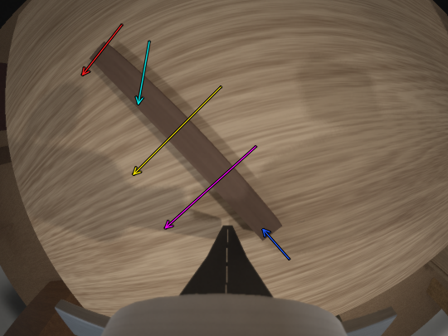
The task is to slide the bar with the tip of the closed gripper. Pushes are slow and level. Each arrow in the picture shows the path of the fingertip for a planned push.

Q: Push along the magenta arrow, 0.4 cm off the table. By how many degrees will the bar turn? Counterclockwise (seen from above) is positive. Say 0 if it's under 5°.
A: -37
